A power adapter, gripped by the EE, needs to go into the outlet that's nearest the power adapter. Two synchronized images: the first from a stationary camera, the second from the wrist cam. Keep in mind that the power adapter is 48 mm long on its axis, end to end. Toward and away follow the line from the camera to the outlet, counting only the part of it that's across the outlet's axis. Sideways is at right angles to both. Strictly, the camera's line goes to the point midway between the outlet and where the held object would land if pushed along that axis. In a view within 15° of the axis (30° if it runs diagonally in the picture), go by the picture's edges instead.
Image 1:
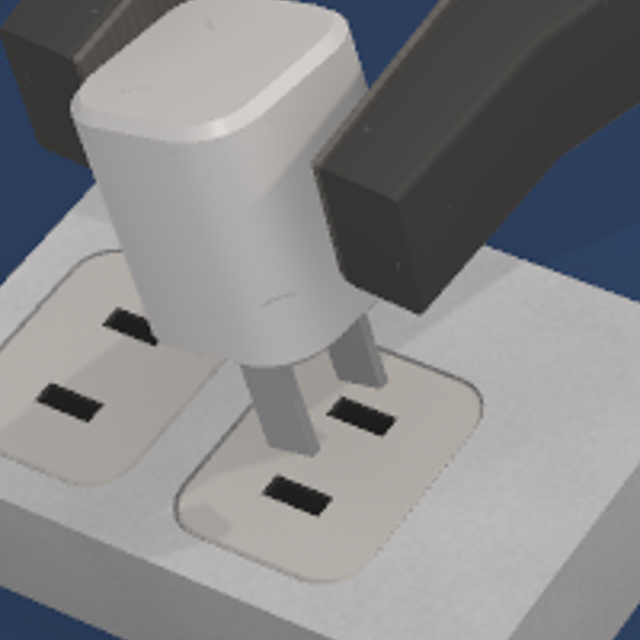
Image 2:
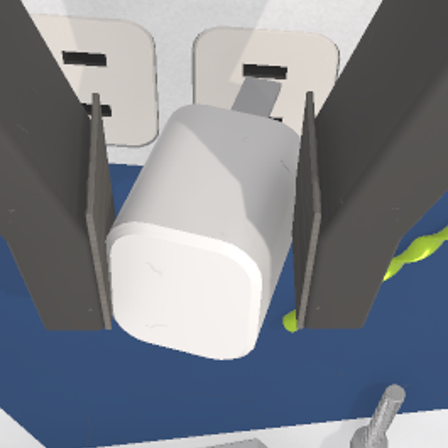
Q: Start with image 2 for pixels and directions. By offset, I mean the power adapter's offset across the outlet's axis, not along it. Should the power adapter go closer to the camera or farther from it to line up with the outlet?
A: Farther
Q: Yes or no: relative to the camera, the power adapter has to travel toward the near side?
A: No
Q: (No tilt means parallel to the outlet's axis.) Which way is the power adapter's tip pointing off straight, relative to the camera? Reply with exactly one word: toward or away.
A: away
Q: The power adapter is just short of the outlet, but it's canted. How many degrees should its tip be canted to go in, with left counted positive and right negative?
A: +12°
